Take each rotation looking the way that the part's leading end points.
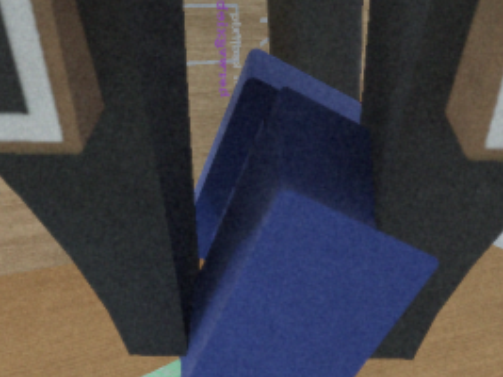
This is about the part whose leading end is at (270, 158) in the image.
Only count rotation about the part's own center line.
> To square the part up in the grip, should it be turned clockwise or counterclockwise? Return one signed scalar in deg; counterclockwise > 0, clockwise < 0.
25

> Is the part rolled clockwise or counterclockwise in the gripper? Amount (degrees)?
25° clockwise
